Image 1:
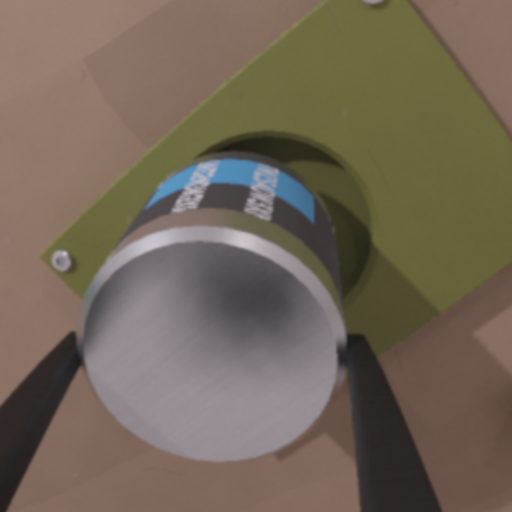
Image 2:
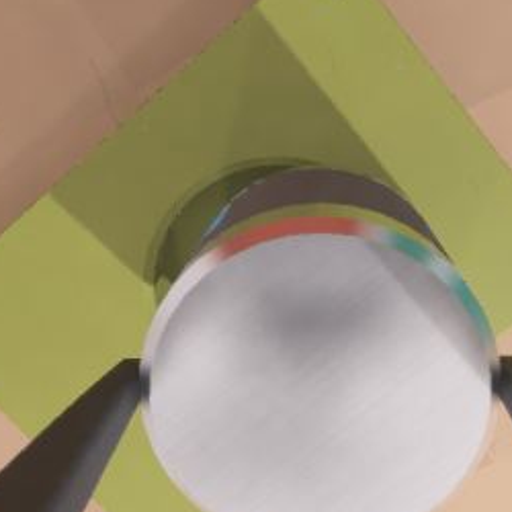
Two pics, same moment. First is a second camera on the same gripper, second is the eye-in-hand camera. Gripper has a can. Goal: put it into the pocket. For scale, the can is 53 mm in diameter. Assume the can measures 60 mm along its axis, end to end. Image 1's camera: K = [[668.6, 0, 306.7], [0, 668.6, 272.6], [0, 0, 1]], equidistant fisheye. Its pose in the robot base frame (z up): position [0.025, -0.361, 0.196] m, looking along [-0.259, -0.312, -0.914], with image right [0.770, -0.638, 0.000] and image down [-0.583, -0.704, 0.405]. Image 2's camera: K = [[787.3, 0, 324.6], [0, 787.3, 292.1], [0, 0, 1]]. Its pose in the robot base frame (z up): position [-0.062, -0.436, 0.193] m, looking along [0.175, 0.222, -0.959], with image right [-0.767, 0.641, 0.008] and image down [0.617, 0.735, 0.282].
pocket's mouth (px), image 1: (269, 239)
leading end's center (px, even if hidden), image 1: (237, 245)
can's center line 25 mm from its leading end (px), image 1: (226, 284)
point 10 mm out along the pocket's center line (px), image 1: (267, 253)
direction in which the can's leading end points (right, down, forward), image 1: [0.00, -0.41, 0.91]
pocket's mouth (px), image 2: (279, 293)
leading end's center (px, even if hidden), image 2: (319, 286)
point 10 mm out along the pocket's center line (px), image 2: (277, 307)
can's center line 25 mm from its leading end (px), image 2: (320, 323)
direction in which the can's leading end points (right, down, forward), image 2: [-0.01, -0.28, 0.96]
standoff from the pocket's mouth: 0.2 mm
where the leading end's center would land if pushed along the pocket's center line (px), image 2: (319, 285)
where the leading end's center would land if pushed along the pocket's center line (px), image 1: (237, 245)
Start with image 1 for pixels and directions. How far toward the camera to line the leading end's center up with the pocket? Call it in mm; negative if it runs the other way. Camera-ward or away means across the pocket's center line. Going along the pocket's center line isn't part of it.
3.6
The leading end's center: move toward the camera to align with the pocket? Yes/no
yes
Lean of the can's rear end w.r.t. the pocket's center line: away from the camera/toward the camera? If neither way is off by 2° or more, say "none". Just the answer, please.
none
